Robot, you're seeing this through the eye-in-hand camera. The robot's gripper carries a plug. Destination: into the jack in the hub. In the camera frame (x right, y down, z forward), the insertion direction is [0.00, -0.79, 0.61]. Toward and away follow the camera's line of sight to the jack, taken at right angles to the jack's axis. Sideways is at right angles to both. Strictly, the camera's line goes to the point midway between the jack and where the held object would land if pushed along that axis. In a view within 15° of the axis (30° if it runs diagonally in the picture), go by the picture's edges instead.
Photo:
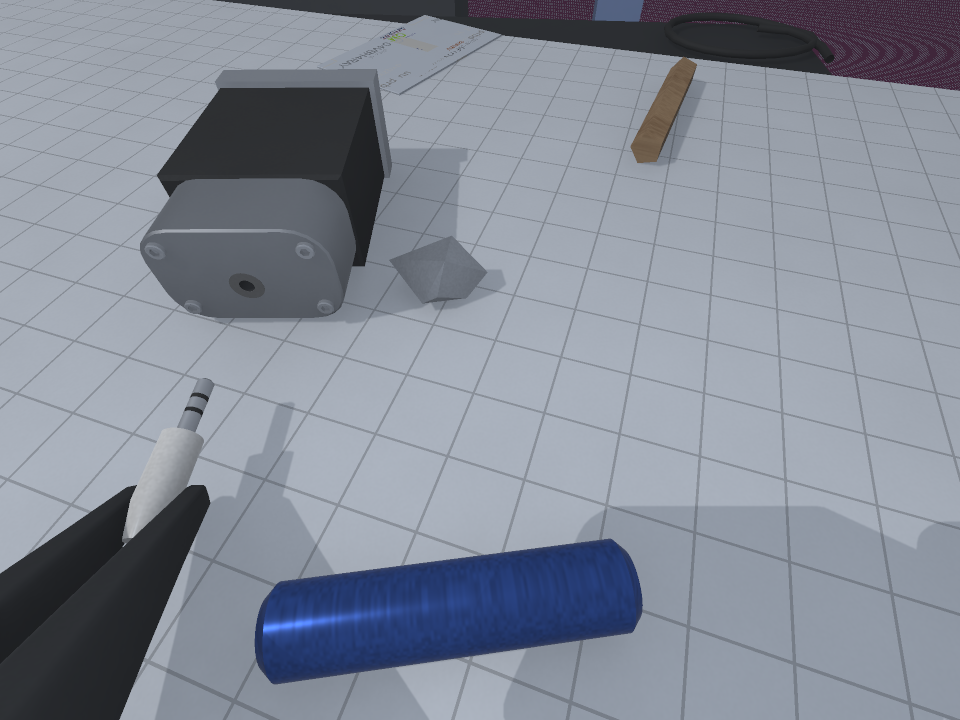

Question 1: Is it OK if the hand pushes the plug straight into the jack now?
Yes. It's lined up and straight, so push it straight in.
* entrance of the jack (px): (247, 285)
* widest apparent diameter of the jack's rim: 16 px
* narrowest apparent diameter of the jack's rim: 10 px
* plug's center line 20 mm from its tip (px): (171, 464)
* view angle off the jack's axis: 49°
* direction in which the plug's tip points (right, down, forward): [0.00, -0.79, 0.61]
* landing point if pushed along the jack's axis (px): (247, 285)
